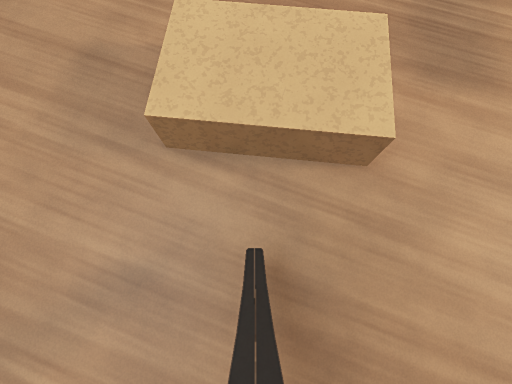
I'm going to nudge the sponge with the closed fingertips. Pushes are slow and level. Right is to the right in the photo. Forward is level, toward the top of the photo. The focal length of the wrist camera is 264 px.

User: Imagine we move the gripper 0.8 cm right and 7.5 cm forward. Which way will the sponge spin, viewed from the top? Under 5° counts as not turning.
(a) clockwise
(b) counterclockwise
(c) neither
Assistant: c

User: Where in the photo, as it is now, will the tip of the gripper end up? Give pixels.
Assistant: (271, 88)

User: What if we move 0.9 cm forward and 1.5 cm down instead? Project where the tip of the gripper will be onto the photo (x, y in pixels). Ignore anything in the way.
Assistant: (254, 234)

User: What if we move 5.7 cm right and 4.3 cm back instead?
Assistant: (425, 383)
